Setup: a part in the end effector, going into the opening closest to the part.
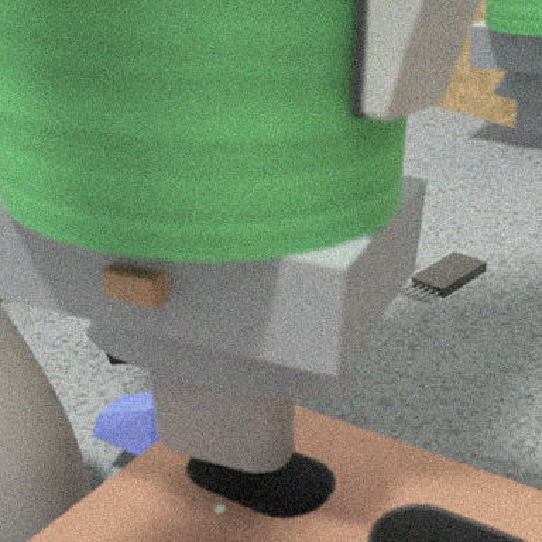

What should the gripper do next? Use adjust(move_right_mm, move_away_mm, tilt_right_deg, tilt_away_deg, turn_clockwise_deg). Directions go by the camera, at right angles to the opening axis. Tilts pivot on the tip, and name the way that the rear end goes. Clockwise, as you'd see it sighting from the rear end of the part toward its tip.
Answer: adjust(5.1, -5.1, -8, -1, 14)

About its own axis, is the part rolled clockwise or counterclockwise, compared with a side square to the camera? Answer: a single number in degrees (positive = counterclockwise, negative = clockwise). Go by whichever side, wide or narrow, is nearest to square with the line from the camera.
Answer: -29
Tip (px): [225, 444]
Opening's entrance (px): [259, 473]
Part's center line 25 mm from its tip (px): [217, 325]
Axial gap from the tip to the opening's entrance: 0.47 cm
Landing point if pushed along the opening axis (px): [230, 463]
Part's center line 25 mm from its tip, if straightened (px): [198, 328]
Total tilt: 8°
